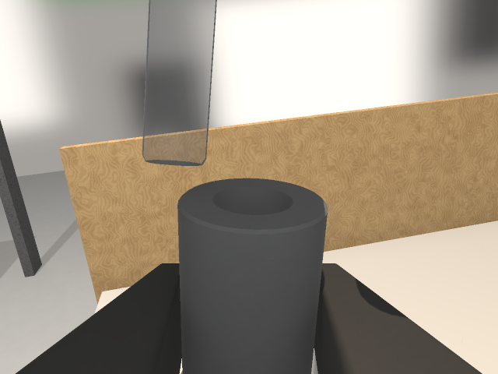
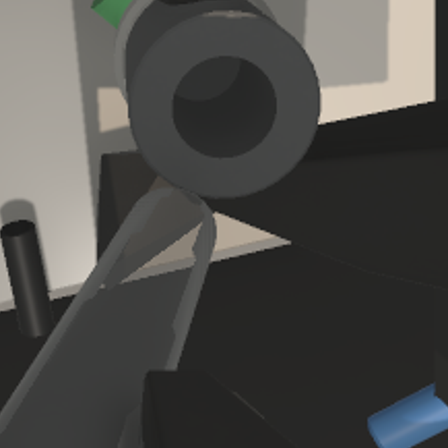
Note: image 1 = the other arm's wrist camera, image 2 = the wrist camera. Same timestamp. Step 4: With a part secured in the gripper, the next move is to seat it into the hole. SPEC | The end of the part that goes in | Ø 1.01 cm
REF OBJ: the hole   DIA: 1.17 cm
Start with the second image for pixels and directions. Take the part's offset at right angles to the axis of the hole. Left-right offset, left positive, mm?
9.5 mm

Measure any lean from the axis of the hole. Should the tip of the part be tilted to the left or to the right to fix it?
The tip should be tilted to the left.

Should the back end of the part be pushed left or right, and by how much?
Right, 10°

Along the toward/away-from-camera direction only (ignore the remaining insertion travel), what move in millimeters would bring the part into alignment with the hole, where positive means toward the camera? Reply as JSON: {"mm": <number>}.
{"mm": 10.7}

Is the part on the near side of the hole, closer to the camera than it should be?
No

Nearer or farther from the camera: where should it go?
nearer

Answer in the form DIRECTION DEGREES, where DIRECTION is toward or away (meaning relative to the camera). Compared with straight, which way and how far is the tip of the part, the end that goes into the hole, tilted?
away 5

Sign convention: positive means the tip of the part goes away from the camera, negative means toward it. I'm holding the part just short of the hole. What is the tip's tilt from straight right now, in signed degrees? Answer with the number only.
5
